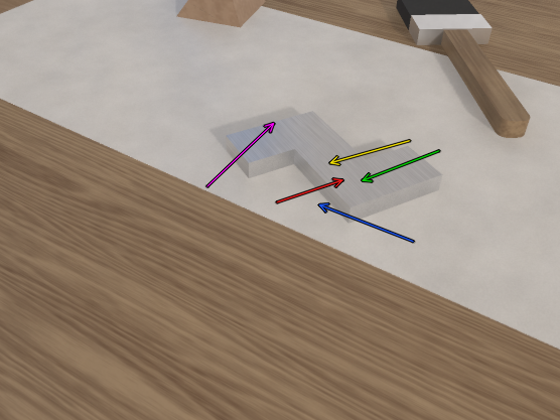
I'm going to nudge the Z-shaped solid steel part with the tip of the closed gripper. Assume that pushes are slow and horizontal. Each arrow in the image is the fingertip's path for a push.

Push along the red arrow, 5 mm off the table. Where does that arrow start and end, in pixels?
From (276, 202) to (342, 180)

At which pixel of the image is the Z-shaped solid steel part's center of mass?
(328, 161)

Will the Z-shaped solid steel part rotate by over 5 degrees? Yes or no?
Yes
